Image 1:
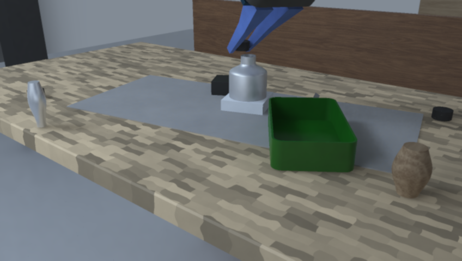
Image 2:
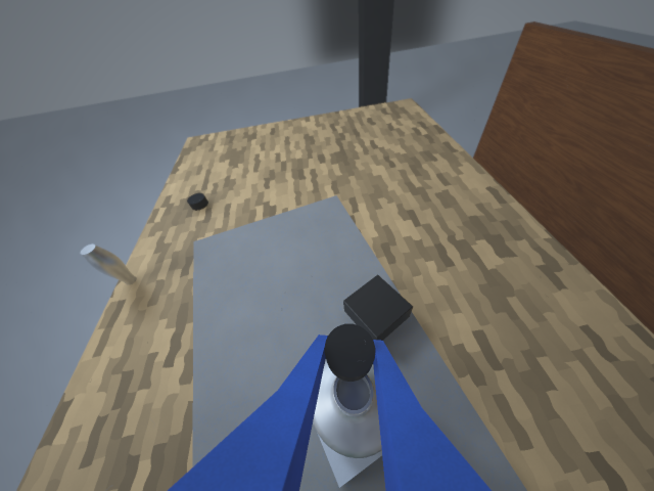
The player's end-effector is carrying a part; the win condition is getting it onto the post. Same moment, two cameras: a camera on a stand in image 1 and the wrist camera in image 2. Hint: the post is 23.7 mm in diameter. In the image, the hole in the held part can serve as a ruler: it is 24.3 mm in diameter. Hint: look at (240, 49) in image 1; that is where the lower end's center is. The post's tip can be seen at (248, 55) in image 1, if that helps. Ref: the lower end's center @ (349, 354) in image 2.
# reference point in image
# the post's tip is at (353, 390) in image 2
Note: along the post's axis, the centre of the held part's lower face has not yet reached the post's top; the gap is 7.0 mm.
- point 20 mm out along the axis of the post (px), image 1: (248, 42)
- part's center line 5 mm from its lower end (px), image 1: (240, 46)
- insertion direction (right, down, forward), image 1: [0.00, 0.92, 0.39]
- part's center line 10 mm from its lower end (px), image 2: (349, 350)
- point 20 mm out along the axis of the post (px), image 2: (352, 383)
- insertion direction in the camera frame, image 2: [0.11, 0.63, 0.77]
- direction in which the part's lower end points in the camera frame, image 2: [0.06, 0.60, 0.80]
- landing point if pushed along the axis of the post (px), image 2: (349, 358)
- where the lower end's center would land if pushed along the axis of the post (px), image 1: (240, 53)

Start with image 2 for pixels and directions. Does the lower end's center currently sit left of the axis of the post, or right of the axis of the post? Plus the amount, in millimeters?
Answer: left, 0.9 mm

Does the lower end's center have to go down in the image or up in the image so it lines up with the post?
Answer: down

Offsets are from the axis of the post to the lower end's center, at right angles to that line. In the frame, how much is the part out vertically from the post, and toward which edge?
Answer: 17.2 mm, toward the top edge
